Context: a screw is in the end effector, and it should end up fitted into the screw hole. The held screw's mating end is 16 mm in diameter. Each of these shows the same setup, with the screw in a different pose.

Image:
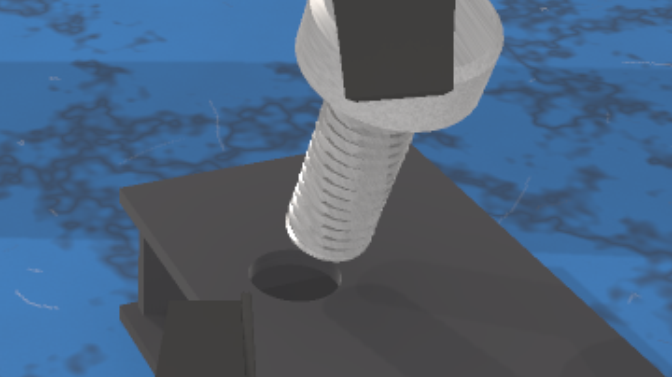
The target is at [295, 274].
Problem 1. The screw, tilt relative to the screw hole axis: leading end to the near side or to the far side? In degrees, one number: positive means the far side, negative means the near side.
15.7

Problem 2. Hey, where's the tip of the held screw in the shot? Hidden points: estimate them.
[327, 229]

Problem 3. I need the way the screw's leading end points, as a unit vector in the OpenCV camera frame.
[-0.17, 0.64, 0.75]

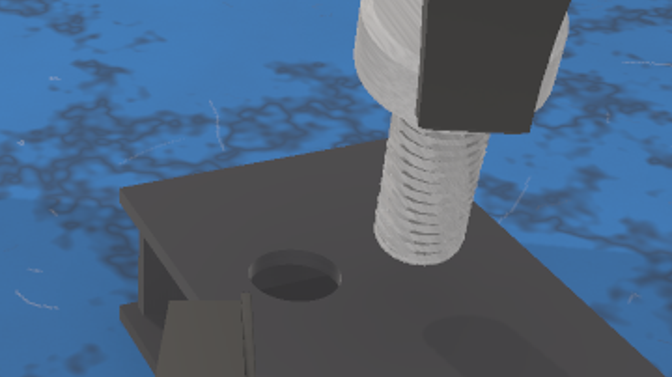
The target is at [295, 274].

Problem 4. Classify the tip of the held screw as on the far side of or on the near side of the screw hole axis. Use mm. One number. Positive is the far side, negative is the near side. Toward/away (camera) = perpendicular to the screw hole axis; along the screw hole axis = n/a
-3

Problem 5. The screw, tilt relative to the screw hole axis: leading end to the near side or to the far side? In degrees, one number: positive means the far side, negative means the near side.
17.9

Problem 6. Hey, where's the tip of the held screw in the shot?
[418, 232]

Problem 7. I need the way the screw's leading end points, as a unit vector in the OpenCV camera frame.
[-0.01, 0.64, 0.77]
